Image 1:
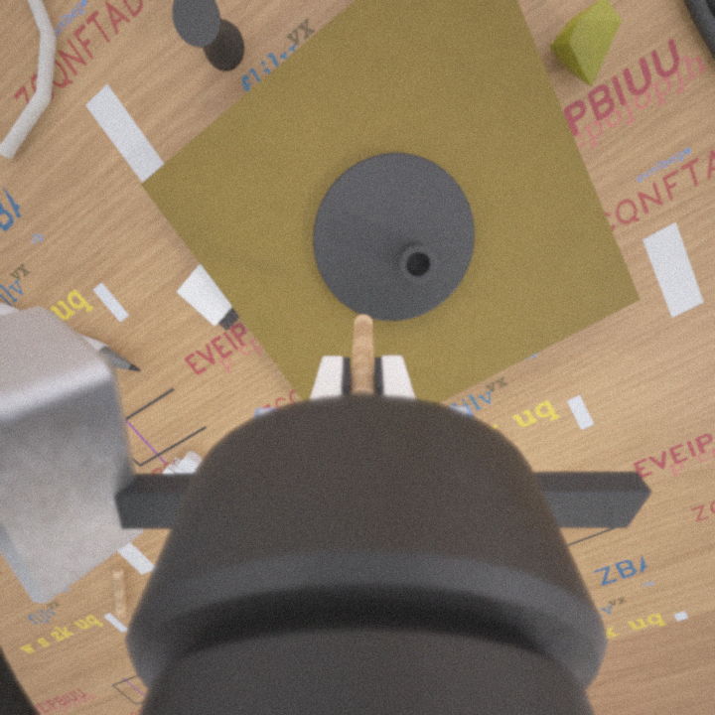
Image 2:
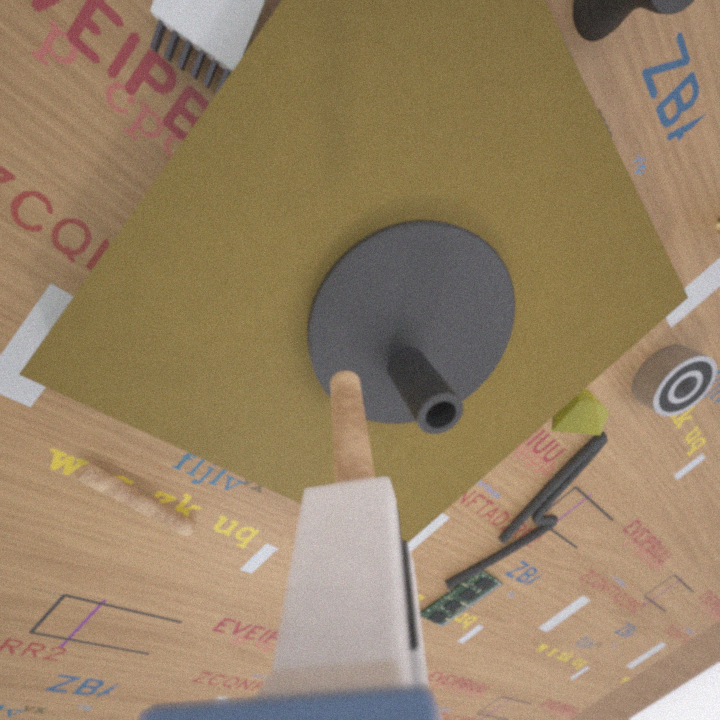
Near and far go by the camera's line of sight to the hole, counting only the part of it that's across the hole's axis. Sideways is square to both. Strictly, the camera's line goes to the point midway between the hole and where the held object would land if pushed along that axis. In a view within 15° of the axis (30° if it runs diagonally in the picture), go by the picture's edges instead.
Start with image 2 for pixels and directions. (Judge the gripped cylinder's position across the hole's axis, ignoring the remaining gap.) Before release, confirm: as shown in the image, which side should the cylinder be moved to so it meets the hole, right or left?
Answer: Right
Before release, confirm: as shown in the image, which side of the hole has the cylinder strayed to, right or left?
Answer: Left
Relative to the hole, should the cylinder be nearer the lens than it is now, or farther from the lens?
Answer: Farther
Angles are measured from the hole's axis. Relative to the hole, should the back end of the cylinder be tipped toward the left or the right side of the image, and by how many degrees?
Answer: Toward the right side, 9 degrees
